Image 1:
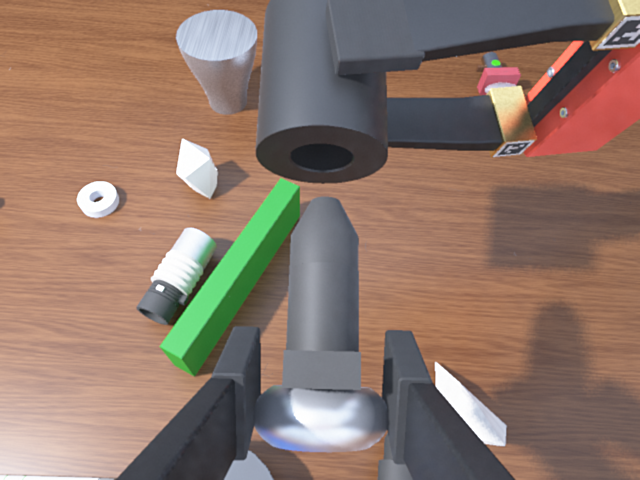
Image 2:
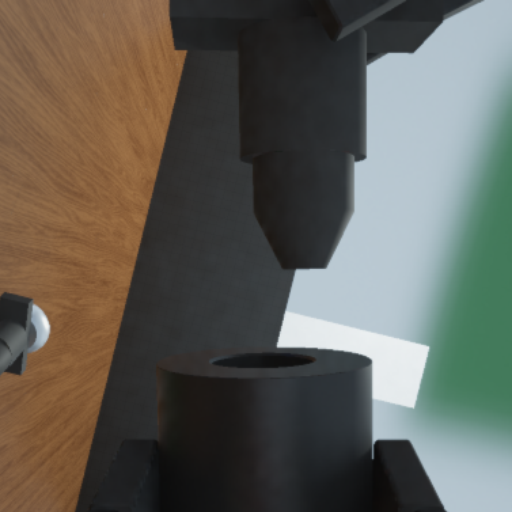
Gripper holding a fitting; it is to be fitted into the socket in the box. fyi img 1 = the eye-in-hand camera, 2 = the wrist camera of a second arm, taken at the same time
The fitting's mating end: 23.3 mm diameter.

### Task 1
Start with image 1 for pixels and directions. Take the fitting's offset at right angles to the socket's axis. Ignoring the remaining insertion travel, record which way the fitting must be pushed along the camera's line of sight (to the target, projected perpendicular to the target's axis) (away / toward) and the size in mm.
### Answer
Away, 9.9 mm
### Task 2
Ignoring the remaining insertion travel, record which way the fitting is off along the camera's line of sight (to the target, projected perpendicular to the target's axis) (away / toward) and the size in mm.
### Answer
Toward, 9.9 mm
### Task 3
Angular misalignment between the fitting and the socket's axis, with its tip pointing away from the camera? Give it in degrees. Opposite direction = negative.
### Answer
0
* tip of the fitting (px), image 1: [325, 201]
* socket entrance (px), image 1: [321, 158]
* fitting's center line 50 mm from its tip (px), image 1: [322, 348]
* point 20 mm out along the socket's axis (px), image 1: [320, 208]
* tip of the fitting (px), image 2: [304, 269]
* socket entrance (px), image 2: [262, 359]
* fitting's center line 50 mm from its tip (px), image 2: [302, 47]
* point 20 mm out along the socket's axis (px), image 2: [261, 274]
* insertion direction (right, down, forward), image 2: [0.01, 1.00, 0.08]
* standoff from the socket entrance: 2.12 cm
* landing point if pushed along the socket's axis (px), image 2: [305, 359]
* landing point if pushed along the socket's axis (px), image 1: [326, 147]
